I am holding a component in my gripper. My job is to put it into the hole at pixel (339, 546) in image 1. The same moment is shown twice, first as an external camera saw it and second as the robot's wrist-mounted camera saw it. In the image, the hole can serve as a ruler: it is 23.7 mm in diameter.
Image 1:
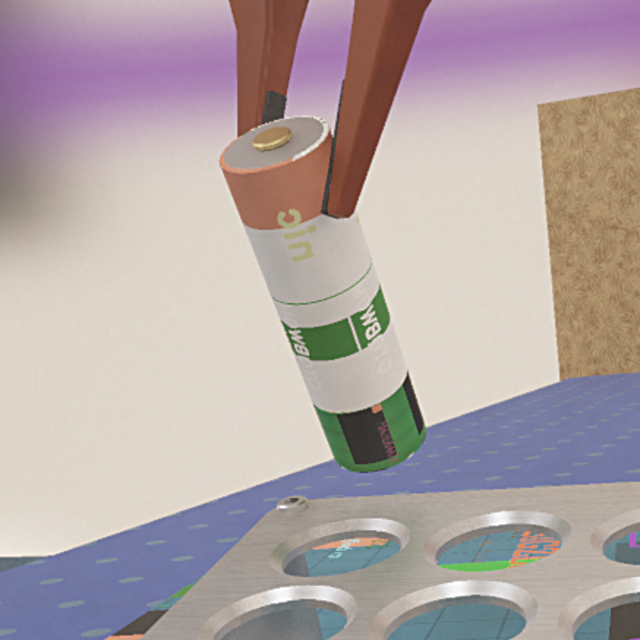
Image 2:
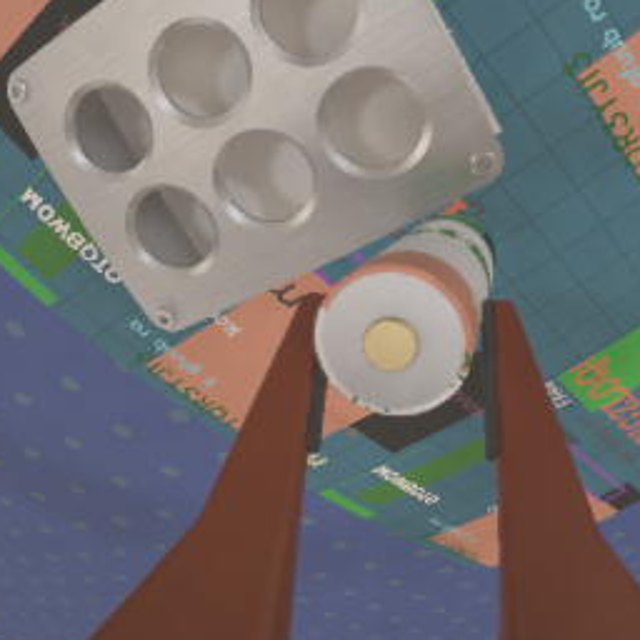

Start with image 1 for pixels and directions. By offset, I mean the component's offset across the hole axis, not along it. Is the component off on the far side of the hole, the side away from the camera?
Yes

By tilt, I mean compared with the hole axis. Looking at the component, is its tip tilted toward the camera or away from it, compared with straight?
away

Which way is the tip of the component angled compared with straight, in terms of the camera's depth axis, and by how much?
Away from the camera, 18°

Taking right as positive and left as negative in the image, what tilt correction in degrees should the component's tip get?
-8°

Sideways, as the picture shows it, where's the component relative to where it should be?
Too far right

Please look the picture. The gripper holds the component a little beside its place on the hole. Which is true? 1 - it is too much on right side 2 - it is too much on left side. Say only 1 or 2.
1
